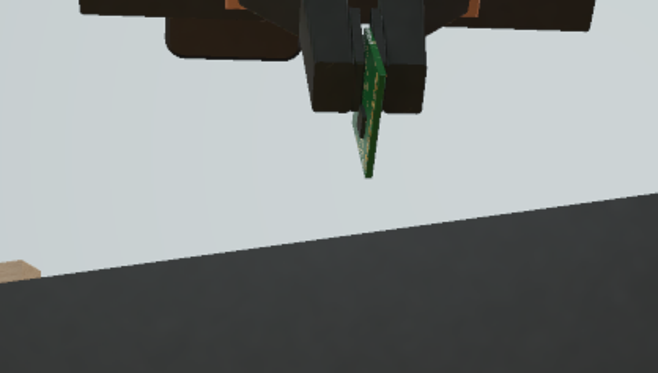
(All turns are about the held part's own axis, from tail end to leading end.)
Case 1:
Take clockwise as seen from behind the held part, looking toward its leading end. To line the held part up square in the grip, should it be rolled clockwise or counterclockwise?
Clockwise

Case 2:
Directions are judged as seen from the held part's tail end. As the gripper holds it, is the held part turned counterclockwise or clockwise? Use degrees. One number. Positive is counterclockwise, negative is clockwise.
4

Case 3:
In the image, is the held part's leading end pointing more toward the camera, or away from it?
Toward
